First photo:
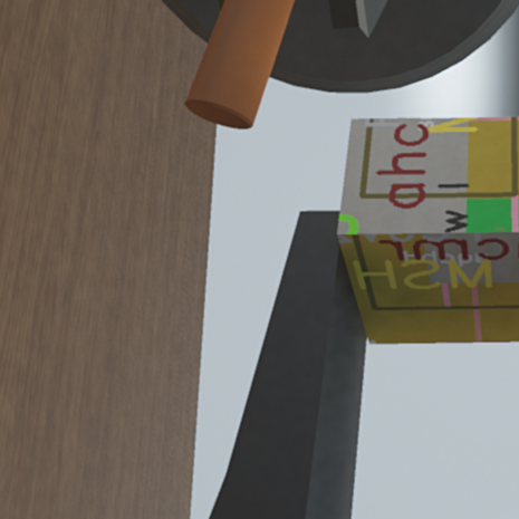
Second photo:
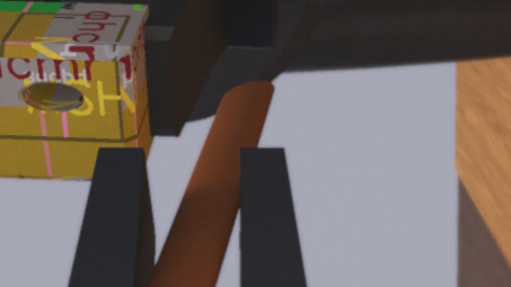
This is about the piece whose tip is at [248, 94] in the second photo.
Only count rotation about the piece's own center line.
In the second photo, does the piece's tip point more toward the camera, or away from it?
Away
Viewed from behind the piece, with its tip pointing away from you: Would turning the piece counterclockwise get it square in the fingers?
No
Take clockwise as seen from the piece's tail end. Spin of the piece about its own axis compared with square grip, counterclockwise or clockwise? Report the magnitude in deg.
Counterclockwise, 24 degrees
